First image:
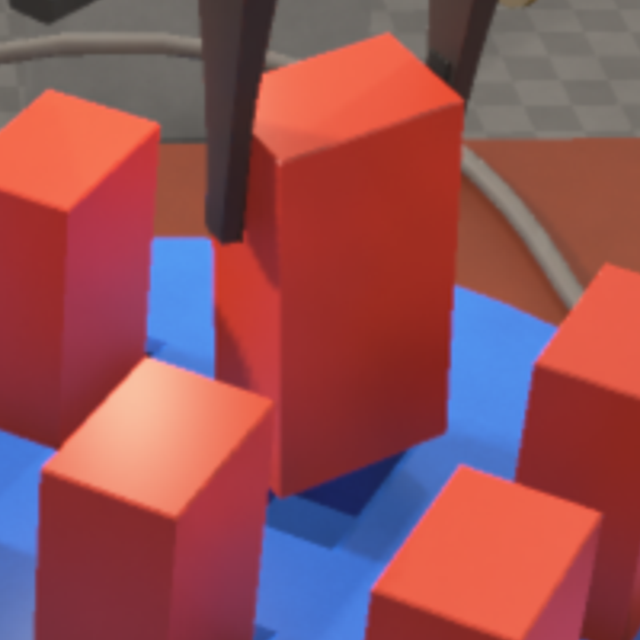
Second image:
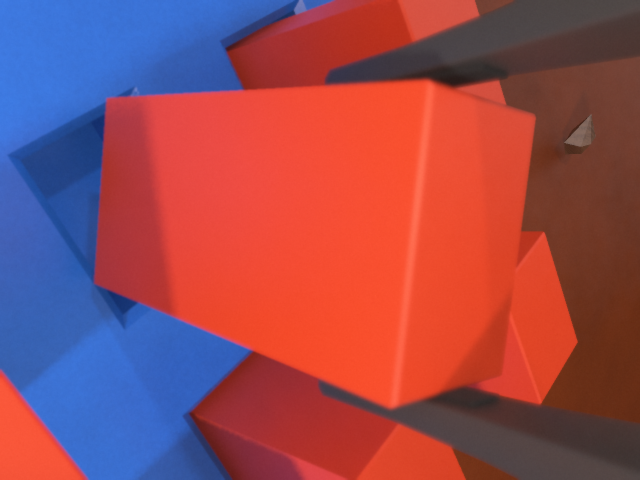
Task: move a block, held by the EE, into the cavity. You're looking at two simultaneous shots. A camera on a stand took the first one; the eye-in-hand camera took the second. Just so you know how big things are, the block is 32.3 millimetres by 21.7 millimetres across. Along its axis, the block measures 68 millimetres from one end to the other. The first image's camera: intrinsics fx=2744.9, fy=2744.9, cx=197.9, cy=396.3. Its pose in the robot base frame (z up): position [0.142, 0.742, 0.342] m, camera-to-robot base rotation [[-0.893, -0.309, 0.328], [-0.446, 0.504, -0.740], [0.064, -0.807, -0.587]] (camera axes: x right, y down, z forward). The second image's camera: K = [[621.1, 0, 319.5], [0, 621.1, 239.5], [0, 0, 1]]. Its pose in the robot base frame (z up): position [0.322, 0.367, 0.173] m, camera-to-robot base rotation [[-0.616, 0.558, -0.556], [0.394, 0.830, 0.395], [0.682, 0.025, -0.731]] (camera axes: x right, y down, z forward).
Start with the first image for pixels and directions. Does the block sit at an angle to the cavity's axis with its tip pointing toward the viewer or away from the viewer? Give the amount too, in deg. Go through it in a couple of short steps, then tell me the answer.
If it were straight, the block would be seen about 54° from end-on
It's seen about 49° from end-on
Its tail end leans 54 - 49 = 5° toward the viewer, so its tip points away from the viewer
Final answer: away, 5°

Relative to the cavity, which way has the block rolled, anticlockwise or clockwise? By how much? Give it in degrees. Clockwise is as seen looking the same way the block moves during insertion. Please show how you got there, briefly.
Across its tip, its midline runs from (249, 462) to (410, 399)
Matched to the cavity, that would run from (291, 487) to (368, 376)
So it's rolled about 34° clockwise
Final answer: clockwise, 34°

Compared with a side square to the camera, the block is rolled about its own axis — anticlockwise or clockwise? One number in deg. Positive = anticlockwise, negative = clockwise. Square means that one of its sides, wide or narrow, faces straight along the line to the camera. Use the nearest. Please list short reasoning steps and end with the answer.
Across its tip, its midline runs from (249, 462) to (410, 399)
Square to the camera, that would run from (237, 429) to (424, 432)
So it's rolled about 32° anticlockwise
Final answer: 32

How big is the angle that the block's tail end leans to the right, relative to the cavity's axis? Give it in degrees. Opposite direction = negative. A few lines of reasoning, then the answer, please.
Tip at (330, 430)
50 mm back along its center line: (334, 190)
If it were straight, that would be at (360, 176)
The difference has a component of 23.4 px to the left
At about 6.38 px/mm, that's 23.4 / 6.38 = 3.7 mm
Its tail end leans asin(3.7 / 50) = 4° that way, so its tip points to the right
Final answer: -4

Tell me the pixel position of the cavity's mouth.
(311, 464)

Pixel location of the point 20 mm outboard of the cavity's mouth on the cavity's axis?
(321, 368)

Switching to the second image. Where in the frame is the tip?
(154, 195)

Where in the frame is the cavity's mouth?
(130, 208)

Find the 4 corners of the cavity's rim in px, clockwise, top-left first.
(24, 159), (132, 99), (214, 246), (127, 315)

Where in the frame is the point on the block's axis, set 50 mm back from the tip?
(351, 228)

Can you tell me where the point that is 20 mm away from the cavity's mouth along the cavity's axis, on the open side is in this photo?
(183, 206)

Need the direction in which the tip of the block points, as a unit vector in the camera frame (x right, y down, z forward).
[-0.70, -0.14, 0.70]

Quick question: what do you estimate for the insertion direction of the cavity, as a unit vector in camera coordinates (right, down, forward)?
[-0.68, -0.02, 0.73]

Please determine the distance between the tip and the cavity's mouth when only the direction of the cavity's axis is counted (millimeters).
7.3 mm

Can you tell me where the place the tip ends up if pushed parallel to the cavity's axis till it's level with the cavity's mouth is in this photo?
(136, 196)

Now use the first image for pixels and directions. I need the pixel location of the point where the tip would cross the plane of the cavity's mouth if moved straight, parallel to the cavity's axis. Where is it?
(326, 465)
